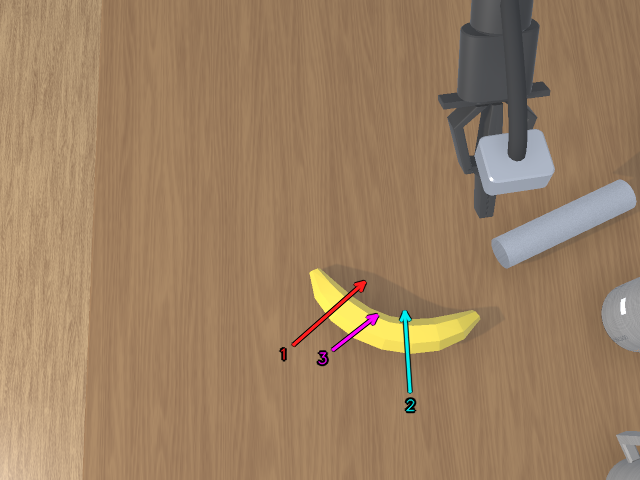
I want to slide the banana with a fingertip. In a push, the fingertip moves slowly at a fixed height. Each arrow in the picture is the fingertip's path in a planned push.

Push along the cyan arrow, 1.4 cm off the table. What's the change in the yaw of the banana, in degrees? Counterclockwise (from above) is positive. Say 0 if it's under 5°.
36

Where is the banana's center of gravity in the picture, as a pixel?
(388, 322)
